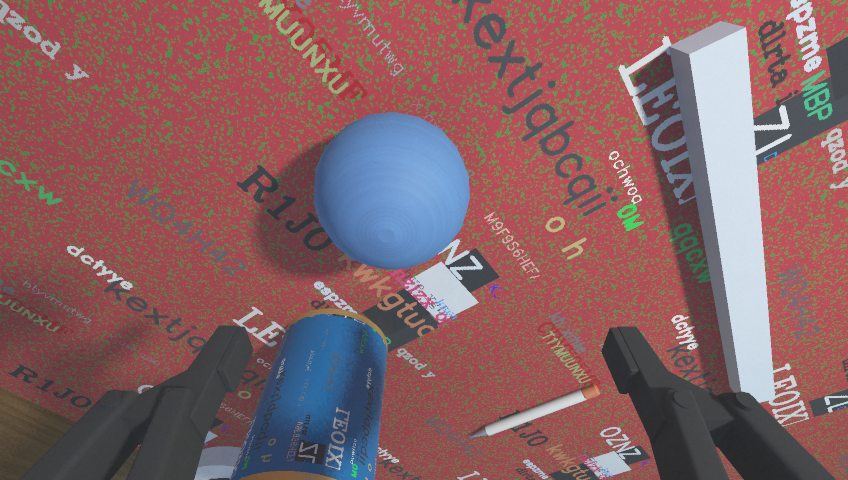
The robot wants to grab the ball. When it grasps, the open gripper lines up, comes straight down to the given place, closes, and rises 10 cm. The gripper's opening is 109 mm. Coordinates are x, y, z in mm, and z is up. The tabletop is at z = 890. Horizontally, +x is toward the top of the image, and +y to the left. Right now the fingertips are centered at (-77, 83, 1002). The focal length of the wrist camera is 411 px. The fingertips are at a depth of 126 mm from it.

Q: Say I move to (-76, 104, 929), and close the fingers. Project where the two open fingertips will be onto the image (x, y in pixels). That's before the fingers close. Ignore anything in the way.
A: (260, 211) and (501, 211)

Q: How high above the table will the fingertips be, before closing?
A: 39 mm

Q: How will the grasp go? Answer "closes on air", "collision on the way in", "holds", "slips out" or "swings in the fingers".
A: holds
